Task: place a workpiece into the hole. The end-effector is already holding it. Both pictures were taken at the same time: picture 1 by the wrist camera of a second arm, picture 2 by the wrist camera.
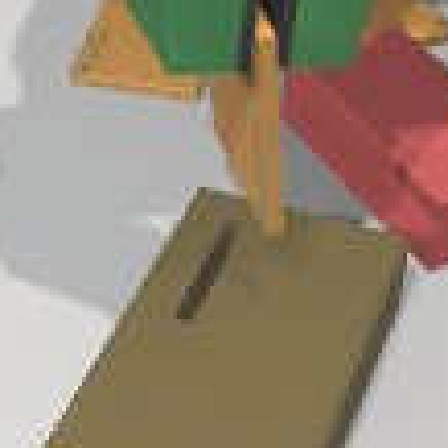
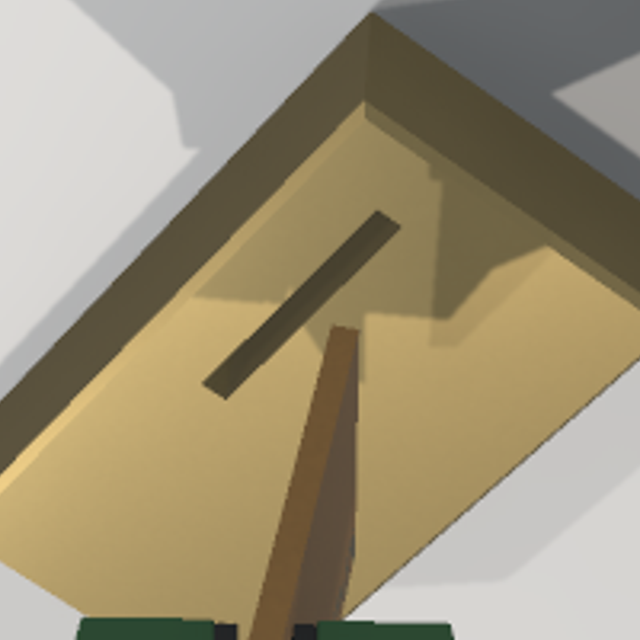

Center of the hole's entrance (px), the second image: [299, 307]

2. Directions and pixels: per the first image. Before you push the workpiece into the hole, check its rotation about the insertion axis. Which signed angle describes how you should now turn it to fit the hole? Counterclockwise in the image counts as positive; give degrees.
-37°

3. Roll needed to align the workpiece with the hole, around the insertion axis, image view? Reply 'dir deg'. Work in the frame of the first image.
cw 37
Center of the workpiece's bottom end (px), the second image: [344, 441]
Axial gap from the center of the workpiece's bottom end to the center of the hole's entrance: 15 mm

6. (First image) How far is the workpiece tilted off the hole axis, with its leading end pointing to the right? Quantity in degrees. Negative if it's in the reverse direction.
6

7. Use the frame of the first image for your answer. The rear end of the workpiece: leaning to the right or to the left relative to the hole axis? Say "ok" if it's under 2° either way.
Left
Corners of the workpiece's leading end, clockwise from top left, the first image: [212, 130], [226, 126], [283, 233], [268, 237]
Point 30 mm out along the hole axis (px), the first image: [221, 88]

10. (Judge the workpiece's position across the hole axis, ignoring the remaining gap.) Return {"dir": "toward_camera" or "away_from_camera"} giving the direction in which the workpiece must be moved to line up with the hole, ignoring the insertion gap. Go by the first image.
{"dir": "toward_camera"}
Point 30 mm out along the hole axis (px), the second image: [269, 595]
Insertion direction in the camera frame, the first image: [-0.05, 0.73, 0.68]
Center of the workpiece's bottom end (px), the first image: [246, 180]

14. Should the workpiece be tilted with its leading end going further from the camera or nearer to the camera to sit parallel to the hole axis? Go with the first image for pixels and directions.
Nearer

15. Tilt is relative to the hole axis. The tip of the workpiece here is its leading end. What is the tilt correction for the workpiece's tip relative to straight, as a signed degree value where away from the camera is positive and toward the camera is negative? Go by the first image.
-6°
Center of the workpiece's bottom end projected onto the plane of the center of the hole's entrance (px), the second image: [353, 312]
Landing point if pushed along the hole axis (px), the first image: [240, 264]
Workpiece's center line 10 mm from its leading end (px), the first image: [243, 123]
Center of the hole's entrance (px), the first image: [210, 268]
